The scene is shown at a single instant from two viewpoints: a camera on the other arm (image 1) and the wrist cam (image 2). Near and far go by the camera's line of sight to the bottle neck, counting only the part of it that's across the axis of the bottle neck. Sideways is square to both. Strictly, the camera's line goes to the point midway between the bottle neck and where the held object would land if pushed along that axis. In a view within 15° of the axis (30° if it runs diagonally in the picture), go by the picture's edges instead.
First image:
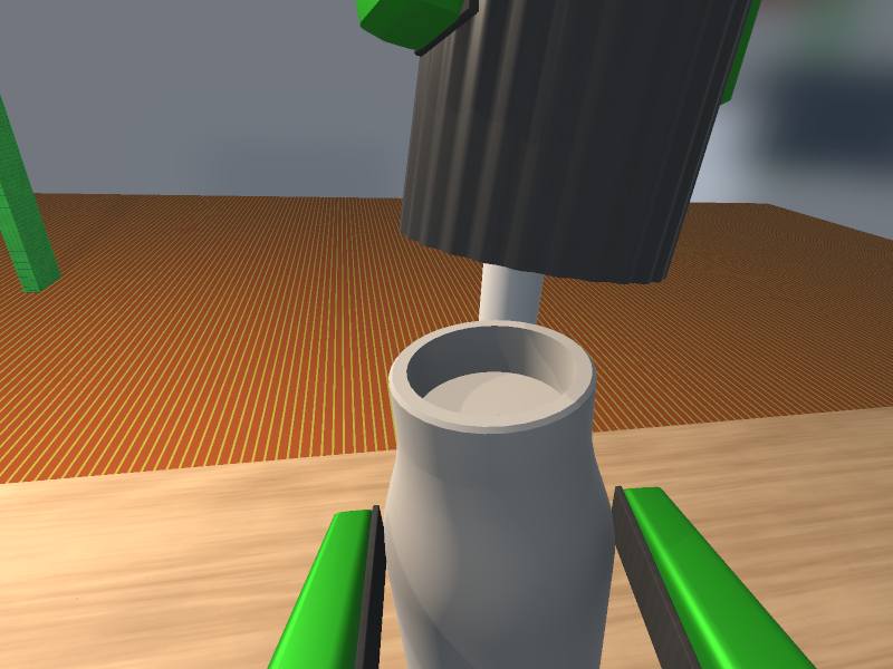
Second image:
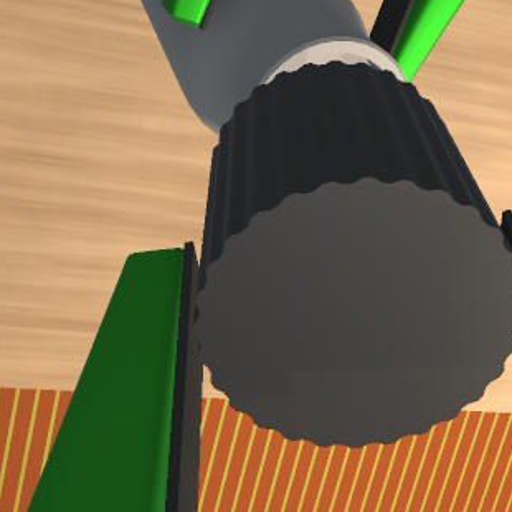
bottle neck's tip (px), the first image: [490, 364]
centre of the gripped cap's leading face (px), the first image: [528, 248]
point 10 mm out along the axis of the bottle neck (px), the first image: [487, 298]
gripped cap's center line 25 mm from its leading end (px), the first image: [575, 25]
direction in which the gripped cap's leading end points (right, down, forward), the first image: [-0.15, 0.93, 0.33]
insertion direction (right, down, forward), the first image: [0.07, 0.88, 0.47]
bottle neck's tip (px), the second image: [331, 122]
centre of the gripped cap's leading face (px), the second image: [332, 172]
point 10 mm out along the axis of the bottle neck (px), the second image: [356, 150]
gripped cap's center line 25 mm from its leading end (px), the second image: [356, 299]
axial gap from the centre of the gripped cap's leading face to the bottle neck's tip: 16 mm
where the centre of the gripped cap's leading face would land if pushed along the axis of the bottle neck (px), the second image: [296, 124]
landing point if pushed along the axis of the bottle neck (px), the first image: [528, 353]
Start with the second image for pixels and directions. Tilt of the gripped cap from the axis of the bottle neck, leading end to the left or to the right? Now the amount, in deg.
right, 14 degrees
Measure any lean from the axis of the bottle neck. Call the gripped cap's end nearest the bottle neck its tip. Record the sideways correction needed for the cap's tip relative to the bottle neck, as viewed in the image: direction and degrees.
Left, 14°
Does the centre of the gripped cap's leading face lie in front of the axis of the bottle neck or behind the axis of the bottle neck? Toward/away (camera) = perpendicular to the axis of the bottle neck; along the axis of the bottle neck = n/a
in front
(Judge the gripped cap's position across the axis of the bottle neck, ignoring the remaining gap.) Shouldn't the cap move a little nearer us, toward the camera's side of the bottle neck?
No
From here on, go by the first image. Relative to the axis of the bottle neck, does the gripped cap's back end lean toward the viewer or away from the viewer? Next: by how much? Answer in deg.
away, 10 degrees
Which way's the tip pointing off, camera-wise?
Toward the camera.
